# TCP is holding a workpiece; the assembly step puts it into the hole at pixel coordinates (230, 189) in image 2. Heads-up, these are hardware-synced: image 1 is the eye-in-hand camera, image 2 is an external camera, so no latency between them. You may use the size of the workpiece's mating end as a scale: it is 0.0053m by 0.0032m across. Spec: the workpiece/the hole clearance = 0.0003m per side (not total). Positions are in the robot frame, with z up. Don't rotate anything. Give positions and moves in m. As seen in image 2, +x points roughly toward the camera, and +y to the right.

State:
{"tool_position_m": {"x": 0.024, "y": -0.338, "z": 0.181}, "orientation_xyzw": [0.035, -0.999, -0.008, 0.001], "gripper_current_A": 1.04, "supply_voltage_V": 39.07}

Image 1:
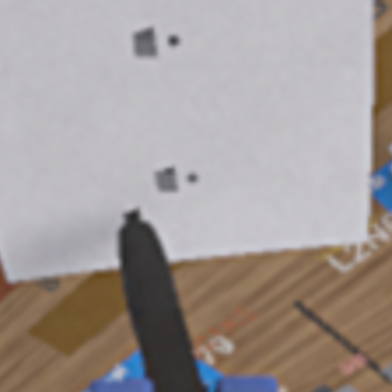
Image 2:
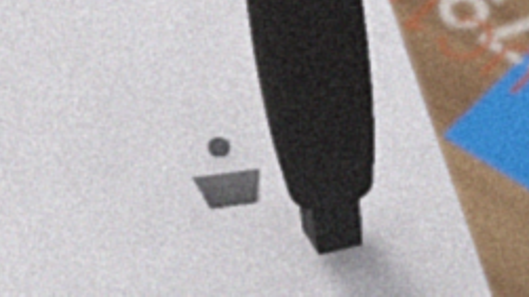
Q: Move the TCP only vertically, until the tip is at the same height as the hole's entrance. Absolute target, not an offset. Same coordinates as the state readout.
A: {"x": 0.024, "y": -0.338, "z": 0.180}

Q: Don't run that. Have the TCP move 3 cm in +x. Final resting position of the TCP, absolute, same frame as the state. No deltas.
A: {"x": 0.054, "y": -0.338, "z": 0.181}
